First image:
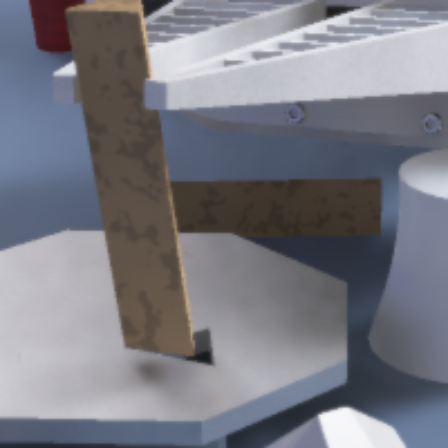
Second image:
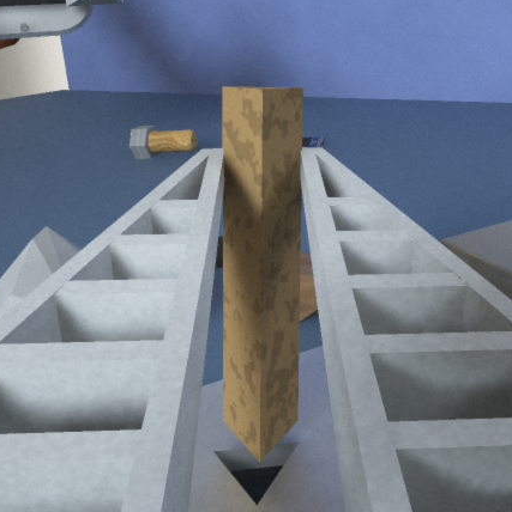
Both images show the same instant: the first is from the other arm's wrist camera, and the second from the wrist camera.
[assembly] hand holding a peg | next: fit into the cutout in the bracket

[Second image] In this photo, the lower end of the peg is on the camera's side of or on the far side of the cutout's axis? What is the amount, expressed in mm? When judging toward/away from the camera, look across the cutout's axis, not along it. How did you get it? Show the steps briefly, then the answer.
The second image: tip at (260, 433), cutout at (256, 464)
The first image: tip at (170, 341), cutout at (186, 347)
Let g be the gap along the axis, d the offset away from the second image's camera, and s the offset to the right in the second image
s ≈ 1.3 mm
In the second image it looks 5.1 mm out along the axis: 0.77 g + 0.64 d = 5.1
In the first image it looks 1.2 mm out along the axis: 0.9 g - 0.4 d + 0.18 s = 1.2
Solving: g = 3.0 mm, d = 4.4 mm
Final answer: far side, 4.4 mm
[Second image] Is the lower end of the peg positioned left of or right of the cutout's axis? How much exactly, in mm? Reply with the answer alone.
right, 1.3 mm
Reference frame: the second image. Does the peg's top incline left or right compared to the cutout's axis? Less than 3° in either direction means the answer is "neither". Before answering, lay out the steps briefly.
Tip at (260, 433)
50 mm back along its center line: (262, 176)
If it were straight, that would be at (233, 182)
The difference has a component of 29.8 px right
At about 5.7 px/mm, that's 29.8 / 5.7 = 5.2 mm
Its top leans asin(5.2 / 50) = 6° that way, so its tip points left
Final answer: right
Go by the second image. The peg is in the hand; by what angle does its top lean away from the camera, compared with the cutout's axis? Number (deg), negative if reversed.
4
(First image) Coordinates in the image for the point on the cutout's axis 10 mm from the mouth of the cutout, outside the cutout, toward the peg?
(185, 299)
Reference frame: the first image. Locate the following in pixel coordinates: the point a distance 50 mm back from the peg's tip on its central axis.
(128, 89)
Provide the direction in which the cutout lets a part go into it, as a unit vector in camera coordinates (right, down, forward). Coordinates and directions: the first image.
[-0.02, 0.92, 0.39]
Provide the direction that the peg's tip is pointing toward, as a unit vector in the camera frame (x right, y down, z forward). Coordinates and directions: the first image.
[0.10, 0.90, 0.43]
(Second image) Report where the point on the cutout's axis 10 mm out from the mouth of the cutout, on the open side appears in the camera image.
(251, 417)
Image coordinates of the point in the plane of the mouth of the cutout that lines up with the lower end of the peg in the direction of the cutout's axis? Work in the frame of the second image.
(261, 447)
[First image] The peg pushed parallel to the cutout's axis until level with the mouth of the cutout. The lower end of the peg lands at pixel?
(170, 355)
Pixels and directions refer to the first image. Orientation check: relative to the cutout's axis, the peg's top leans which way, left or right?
left
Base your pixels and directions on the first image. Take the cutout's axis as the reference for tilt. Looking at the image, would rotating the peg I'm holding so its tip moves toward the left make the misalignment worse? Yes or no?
No
